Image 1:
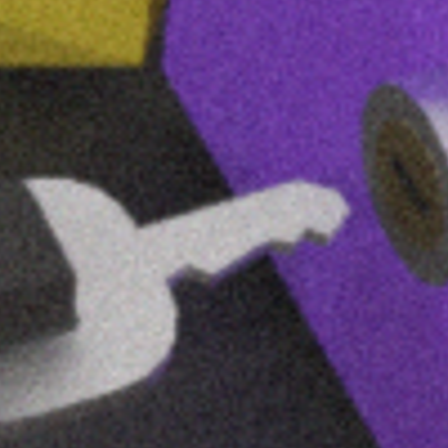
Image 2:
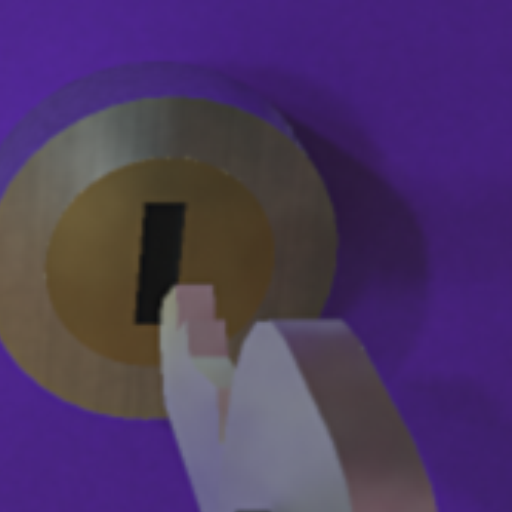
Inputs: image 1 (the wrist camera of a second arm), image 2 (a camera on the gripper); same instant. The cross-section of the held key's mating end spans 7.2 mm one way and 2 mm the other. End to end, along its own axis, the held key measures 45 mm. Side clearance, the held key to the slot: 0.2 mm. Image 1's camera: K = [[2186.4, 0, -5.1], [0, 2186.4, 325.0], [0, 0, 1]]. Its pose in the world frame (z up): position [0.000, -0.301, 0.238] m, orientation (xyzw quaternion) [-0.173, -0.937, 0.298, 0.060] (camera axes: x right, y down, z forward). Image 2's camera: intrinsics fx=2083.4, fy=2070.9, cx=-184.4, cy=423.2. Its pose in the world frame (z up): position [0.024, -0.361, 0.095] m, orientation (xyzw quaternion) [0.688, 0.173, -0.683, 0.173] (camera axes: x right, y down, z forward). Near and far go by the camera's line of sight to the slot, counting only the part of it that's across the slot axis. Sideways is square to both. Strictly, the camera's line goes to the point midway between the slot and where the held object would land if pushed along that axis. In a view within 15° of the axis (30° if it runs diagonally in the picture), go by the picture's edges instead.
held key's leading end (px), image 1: [340, 206]
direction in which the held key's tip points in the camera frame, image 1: [0.93, -0.29, 0.22]
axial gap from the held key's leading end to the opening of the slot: 7 mm
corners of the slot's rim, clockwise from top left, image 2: [143, 202], [186, 202], [175, 324], [133, 324]
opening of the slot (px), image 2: [159, 264]
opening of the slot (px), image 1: [409, 185]
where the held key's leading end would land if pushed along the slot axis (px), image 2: [159, 264]
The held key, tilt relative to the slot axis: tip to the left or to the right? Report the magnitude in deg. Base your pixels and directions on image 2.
0°
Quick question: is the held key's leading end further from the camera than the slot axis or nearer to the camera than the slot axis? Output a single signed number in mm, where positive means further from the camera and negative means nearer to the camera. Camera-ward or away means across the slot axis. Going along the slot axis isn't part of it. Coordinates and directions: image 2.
0
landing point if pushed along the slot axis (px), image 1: [410, 185]
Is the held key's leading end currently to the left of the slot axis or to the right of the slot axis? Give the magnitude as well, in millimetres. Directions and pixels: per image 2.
0 mm
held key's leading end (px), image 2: [179, 319]
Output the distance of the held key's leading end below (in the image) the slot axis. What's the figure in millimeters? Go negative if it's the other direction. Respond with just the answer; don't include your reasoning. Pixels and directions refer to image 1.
0
